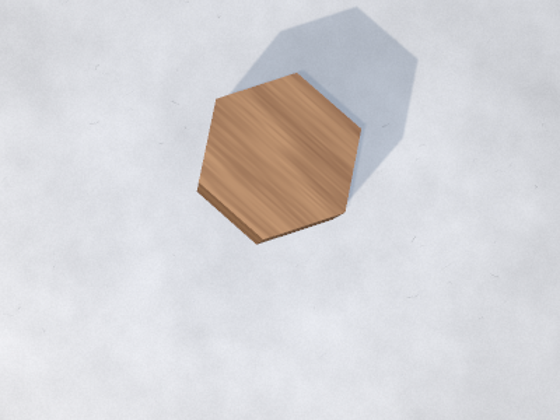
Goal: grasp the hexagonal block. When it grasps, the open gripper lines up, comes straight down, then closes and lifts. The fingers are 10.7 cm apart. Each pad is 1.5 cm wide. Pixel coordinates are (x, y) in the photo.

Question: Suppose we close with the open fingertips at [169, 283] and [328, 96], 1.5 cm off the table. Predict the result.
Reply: It's held firmly, and lifts cleanly.
